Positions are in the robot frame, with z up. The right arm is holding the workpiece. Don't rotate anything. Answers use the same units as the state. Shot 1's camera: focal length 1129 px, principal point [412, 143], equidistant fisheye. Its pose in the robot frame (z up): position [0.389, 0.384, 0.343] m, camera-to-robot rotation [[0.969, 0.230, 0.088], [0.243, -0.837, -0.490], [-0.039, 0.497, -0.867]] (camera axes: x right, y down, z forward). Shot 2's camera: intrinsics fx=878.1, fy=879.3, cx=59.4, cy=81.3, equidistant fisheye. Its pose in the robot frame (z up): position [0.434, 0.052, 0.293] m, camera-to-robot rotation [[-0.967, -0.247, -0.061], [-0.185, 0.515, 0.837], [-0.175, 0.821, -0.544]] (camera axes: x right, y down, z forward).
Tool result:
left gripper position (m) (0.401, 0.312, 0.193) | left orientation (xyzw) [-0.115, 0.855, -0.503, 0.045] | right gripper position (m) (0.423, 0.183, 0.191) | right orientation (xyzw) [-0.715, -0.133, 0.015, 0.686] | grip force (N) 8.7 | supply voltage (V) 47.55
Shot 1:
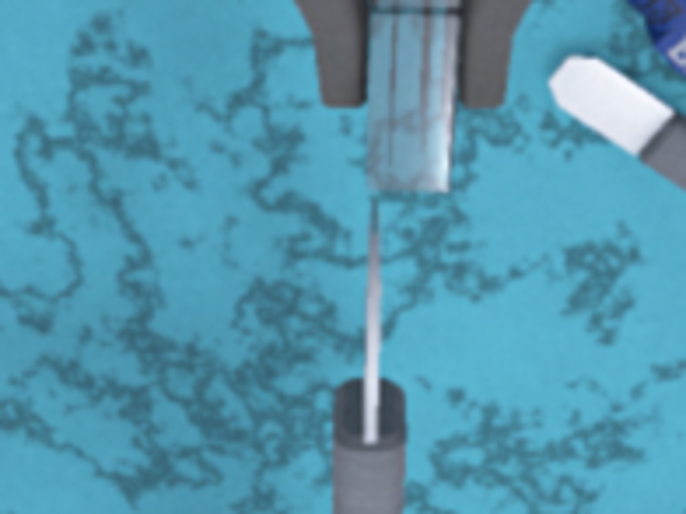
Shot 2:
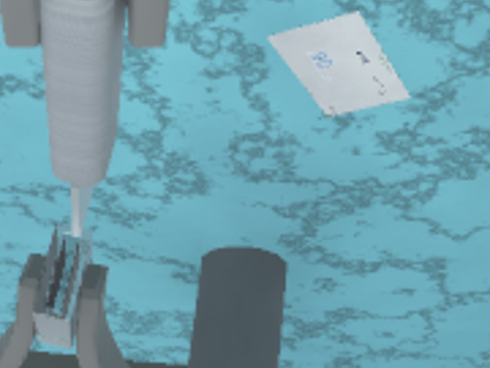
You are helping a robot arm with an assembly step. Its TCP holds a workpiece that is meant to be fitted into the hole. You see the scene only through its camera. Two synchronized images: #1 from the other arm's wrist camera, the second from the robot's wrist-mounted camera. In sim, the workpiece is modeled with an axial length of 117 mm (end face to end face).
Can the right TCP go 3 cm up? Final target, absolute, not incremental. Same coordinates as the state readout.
(0.423, 0.183, 0.221)
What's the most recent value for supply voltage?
47.55 V
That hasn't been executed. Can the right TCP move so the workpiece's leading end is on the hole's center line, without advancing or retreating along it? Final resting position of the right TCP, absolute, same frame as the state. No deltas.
(0.428, 0.185, 0.203)
